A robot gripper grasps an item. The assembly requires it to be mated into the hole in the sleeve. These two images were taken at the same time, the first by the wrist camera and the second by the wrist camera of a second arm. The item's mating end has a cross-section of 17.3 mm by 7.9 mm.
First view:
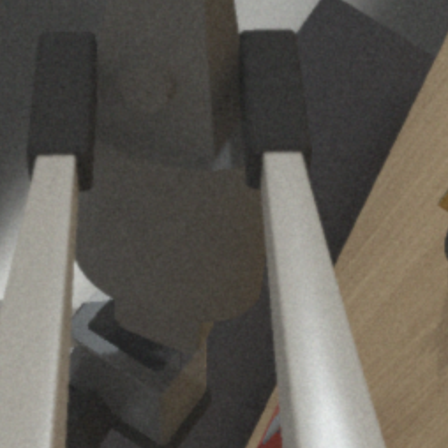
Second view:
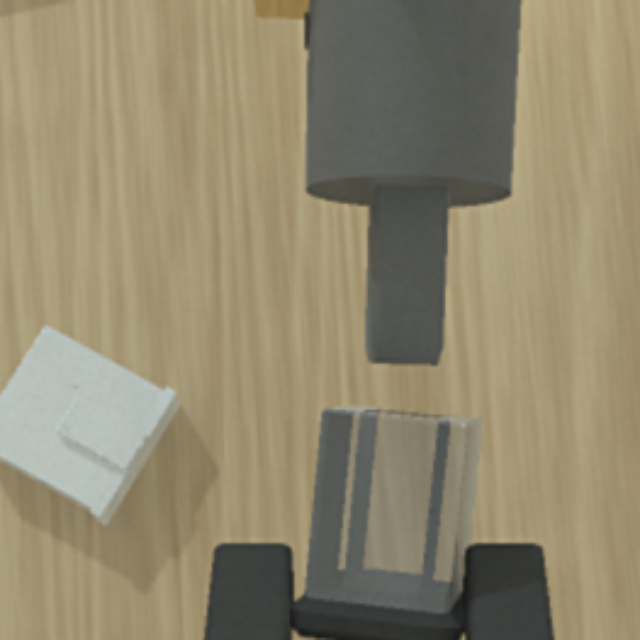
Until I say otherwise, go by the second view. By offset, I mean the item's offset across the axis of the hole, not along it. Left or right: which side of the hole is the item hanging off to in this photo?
left
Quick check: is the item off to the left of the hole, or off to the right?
It's off to the left.
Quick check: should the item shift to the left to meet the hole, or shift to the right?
It should shift to the right.
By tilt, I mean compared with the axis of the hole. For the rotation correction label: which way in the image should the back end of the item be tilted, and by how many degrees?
Right, 4°
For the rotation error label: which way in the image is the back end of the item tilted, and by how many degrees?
Left, 4°
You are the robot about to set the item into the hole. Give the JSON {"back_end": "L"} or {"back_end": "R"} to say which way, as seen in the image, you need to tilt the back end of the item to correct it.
{"back_end": "R"}
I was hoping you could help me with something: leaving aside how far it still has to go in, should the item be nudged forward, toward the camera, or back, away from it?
forward
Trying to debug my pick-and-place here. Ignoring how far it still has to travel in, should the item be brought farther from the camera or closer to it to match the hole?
Closer
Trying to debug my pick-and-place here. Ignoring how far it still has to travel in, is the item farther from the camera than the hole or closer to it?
Farther
